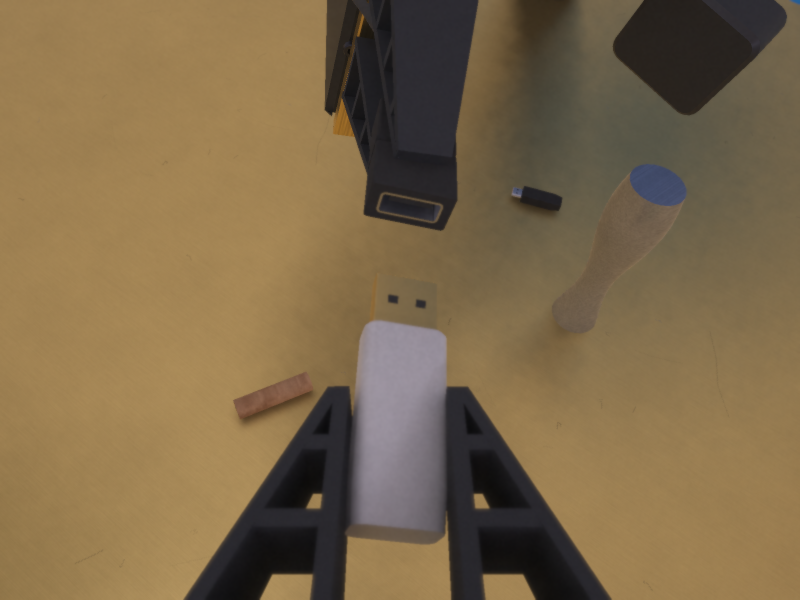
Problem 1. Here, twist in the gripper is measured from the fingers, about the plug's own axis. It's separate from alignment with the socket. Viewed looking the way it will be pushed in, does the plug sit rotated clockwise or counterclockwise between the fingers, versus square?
clockwise
